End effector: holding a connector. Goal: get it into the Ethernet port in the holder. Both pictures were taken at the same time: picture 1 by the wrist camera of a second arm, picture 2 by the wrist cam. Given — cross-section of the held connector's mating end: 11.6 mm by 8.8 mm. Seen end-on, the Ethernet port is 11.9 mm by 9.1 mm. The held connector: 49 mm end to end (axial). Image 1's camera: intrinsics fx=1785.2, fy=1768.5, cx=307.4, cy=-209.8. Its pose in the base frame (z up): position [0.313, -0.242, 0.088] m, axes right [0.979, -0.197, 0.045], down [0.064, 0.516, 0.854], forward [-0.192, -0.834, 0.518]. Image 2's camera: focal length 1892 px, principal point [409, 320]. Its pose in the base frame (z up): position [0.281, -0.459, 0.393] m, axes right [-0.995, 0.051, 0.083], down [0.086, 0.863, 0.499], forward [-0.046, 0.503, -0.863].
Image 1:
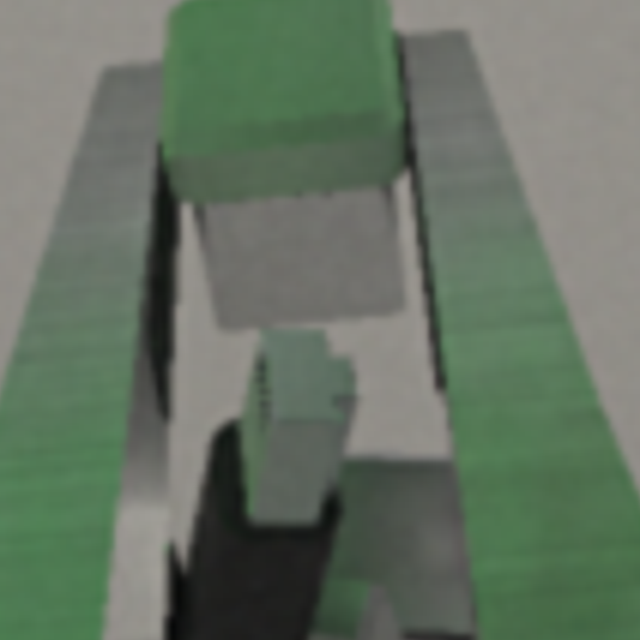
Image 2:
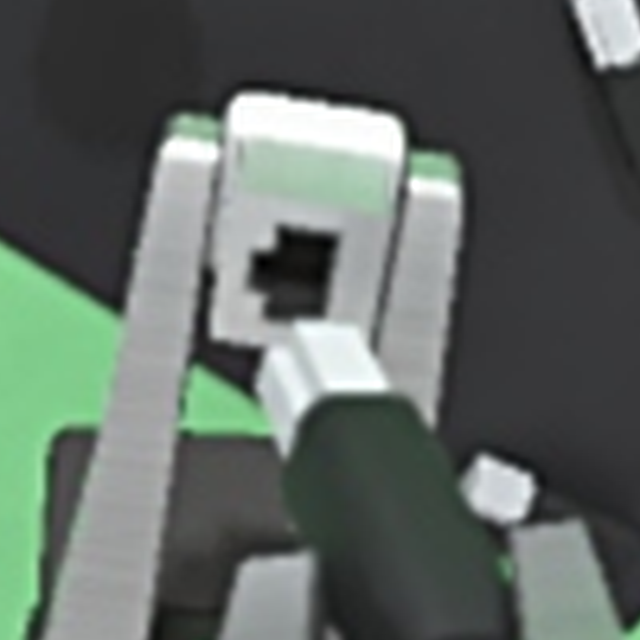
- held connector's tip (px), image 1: [300, 374]
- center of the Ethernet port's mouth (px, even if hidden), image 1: [307, 249]
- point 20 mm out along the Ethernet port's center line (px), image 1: [328, 388]
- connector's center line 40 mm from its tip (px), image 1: [240, 622]
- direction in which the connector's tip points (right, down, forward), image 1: [0.16, -0.84, -0.51]
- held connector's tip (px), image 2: [311, 370]
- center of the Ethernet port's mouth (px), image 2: [300, 277]
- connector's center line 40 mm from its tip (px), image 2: [424, 615]
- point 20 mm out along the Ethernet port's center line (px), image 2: [295, 370]
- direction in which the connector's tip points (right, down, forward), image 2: [-0.29, -0.51, 0.81]
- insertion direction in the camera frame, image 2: [-0.02, -0.48, 0.88]
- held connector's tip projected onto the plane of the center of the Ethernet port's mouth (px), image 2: [314, 312]
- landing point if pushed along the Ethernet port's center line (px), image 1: [285, 283]
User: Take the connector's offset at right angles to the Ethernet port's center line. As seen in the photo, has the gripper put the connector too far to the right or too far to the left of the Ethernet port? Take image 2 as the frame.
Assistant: It has put it too far to the right.
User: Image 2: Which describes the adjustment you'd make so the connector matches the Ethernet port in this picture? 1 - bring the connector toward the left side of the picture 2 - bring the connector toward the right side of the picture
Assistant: 1
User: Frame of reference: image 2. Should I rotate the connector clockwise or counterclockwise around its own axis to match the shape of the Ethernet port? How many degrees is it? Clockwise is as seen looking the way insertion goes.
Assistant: counterclockwise, 5°
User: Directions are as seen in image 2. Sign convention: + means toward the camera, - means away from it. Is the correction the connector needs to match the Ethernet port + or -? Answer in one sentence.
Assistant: The correction is +.
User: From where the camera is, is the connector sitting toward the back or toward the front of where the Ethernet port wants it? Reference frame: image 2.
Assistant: back
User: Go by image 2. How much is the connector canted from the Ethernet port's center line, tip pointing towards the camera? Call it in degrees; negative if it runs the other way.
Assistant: 2
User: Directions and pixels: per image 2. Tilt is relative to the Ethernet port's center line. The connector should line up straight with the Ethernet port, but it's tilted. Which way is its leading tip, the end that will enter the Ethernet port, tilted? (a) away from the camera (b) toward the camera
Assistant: b
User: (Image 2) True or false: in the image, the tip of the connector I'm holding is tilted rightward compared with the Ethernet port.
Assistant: False
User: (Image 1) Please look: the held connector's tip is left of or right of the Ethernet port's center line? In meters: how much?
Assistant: left, 0.0025 m
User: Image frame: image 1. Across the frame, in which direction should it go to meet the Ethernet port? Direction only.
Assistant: right
